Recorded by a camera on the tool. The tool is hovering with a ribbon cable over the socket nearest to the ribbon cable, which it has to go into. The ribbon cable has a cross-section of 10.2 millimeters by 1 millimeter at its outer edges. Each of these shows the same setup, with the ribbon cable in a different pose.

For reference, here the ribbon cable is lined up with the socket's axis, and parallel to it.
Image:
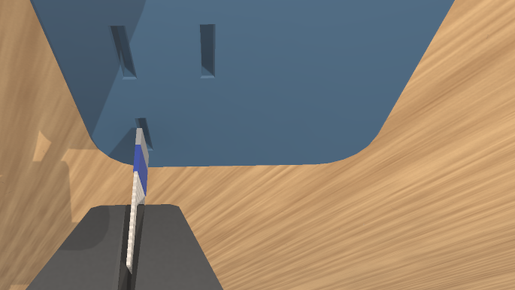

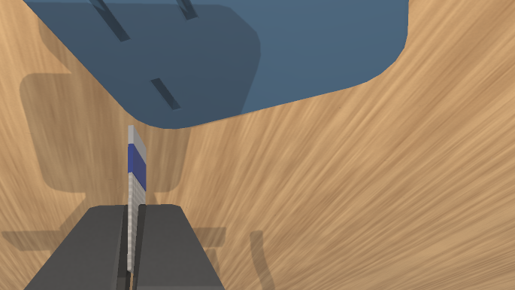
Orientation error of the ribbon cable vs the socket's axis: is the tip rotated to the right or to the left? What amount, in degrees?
Left, 3°
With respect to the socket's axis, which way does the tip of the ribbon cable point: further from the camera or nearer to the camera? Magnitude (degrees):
Nearer, 5°
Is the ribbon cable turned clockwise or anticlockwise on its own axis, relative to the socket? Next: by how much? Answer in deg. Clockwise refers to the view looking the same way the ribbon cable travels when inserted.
Clockwise, 15°
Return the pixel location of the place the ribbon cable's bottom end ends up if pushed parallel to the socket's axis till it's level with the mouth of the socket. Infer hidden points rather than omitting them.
[140, 90]

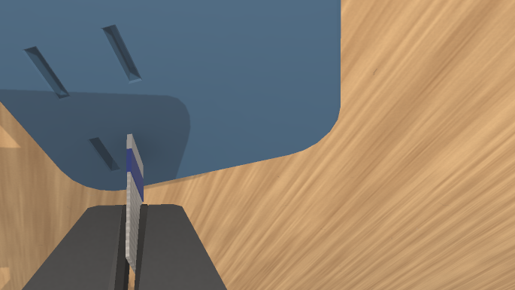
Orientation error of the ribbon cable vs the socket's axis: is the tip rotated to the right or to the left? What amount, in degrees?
Left, 1°
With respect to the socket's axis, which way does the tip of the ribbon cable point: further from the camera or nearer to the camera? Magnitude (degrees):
Further, 2°
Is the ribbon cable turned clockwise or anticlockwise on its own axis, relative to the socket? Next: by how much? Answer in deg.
Clockwise, 8°
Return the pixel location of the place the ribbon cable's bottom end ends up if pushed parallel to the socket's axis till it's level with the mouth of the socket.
[135, 149]

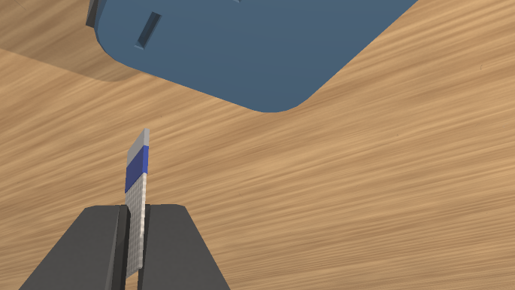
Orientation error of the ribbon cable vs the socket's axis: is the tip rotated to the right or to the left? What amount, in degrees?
Left, 1°
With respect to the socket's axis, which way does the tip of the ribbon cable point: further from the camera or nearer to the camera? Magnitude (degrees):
Nearer, 2°
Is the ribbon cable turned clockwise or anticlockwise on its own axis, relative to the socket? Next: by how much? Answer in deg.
0°
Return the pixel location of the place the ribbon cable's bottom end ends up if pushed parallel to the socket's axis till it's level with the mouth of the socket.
[146, 39]
